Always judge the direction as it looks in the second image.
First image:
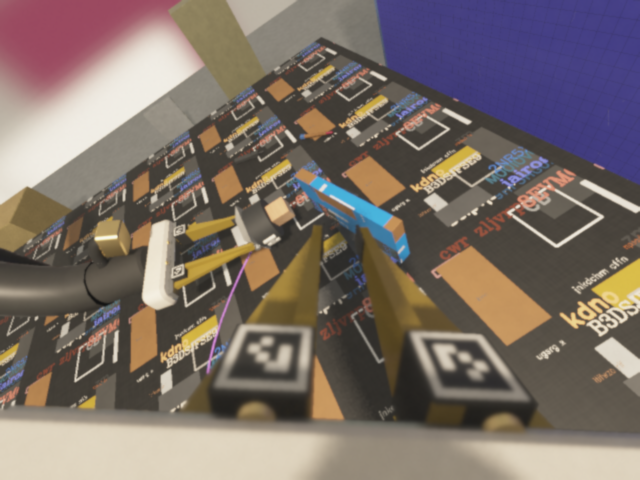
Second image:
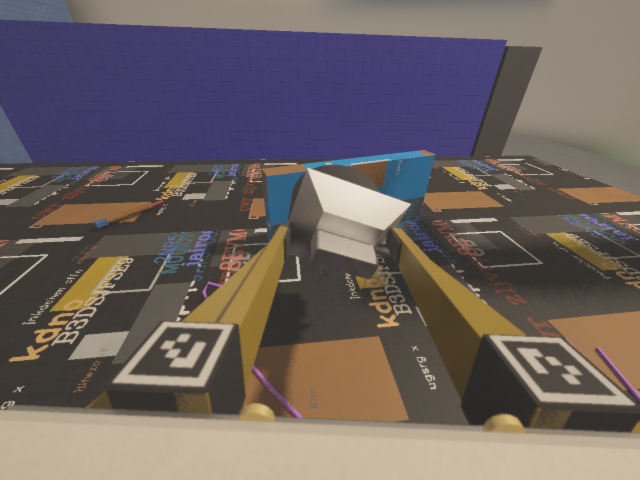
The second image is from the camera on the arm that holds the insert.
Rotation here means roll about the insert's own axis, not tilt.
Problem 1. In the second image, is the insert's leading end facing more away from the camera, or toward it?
away

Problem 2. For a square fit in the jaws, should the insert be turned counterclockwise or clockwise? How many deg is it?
counterclockwise, 19.3°
